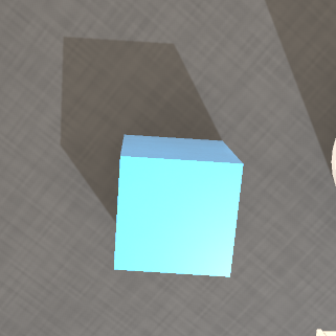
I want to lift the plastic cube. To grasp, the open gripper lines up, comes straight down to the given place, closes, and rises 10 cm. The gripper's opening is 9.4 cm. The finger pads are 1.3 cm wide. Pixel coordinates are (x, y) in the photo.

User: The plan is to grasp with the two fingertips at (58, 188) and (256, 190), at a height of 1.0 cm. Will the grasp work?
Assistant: Yes
